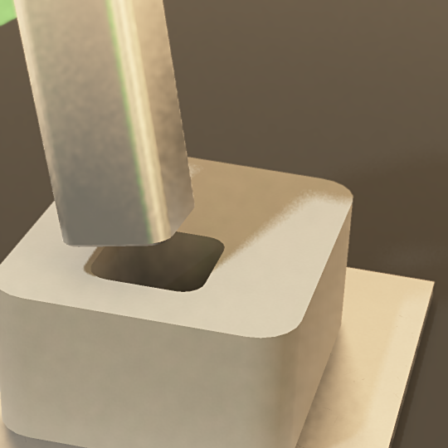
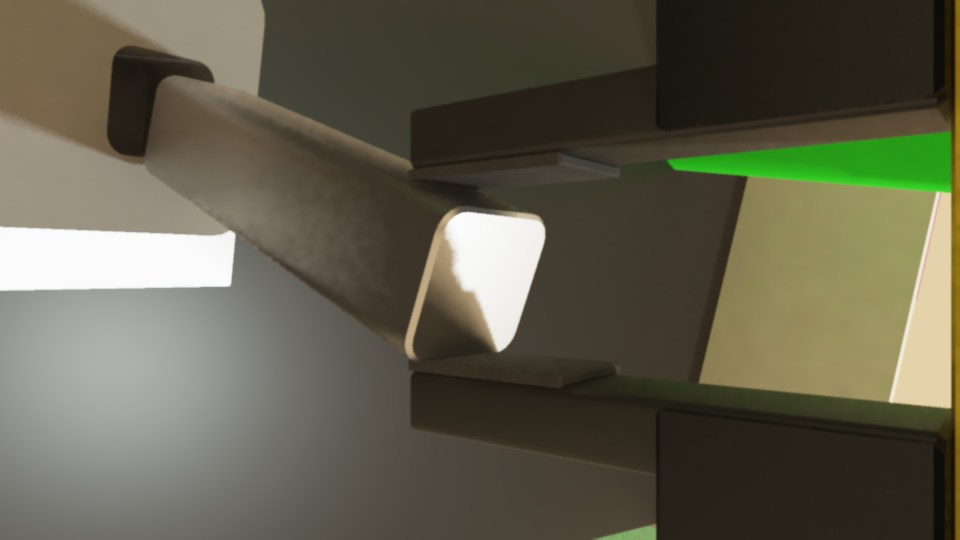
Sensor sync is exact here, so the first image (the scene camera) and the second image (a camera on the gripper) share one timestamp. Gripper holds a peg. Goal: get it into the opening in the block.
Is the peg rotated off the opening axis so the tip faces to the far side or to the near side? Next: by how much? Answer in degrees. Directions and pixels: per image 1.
near side, 8 degrees
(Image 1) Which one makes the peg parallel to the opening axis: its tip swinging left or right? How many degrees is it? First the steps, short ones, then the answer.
Tip at [130, 225]
50 mm back along its center line: [98, 45]
If it were straight, that would be at [130, 52]
The difference has a component of 33.3 px left
At about 4.0 px/mm, that's 33.3 / 4.0 = 8.3 mm
Its rear end leans asin(8.3 / 50) = 10° that way, so its tip points right
So: left, 10 degrees
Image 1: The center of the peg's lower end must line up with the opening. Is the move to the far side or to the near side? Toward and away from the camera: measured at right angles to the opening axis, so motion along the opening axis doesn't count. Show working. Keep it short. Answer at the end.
Image 1: tip at [130, 225], opening at [159, 257]
Image 2: tip at [200, 132], opening at [163, 107]
Let g be the gap along the axis, d the offset away from image 1's camera, and s the offset to the right in image 1
s ≈ -7.7 mm
In image 1 it looks 8.6 mm out along the axis: 0.87 g + 0.5 d + 0.01 s = 8.6
In image 2 it looks 10.0 mm out along the axis: 0.46 g - 0.87 d - 0.17 s = 10.0
Solving: g = 12.1 mm, d = -3.6 mm
So: far side
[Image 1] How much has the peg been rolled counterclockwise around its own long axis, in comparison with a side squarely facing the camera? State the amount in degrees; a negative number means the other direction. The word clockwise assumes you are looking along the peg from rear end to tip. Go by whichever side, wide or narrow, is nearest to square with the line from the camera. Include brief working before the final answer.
Across its tip, its midline runs from [81, 226] to [181, 224]
Square to the camera, that would run from [77, 234] to [183, 216]
So it's rolled about 23° clockwise
So: -23
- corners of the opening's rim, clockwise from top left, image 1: [122, 222], [229, 240], [198, 295], [83, 275]
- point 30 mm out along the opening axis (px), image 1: [160, 160]
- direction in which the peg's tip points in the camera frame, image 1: [0.09, 0.90, 0.42]
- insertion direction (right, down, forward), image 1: [-0.10, 0.85, 0.51]
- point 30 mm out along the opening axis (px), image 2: [217, 110]
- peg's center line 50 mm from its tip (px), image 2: [284, 179]
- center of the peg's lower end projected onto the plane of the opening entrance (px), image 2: [180, 130]
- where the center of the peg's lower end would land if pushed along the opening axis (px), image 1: [130, 263]
